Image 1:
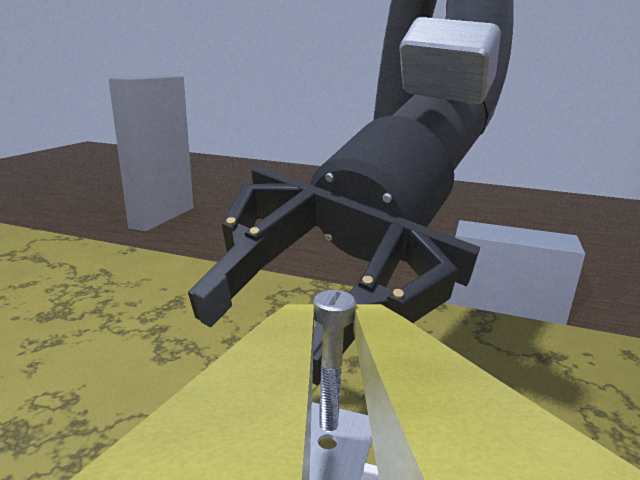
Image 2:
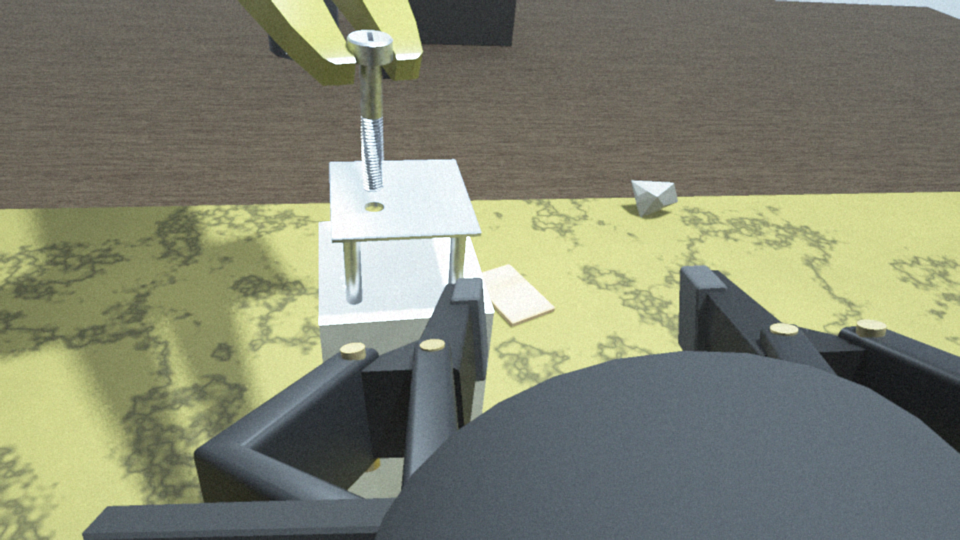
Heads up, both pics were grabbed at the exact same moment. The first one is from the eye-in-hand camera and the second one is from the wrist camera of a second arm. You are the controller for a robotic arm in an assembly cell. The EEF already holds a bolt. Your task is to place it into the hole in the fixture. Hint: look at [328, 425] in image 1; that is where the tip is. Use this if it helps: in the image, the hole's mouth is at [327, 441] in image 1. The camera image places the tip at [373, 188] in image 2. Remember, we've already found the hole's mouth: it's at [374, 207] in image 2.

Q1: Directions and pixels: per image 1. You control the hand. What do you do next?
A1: It's lined up and straight, so slide it straight in.
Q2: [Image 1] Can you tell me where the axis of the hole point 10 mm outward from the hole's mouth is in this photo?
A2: [328, 416]
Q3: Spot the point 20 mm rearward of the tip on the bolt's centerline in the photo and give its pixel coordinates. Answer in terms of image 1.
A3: [331, 370]
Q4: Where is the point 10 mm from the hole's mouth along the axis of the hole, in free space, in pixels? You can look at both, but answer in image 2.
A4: [373, 177]
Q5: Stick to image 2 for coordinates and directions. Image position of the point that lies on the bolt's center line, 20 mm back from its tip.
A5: [372, 123]
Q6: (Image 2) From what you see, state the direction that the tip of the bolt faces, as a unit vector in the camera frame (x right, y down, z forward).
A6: [-0.08, 0.80, 0.59]
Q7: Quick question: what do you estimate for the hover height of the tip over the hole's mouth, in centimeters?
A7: 0.64
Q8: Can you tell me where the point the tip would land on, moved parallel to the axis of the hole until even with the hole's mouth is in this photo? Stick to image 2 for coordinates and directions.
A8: [374, 206]
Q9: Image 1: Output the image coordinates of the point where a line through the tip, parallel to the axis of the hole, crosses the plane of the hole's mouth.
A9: [327, 441]
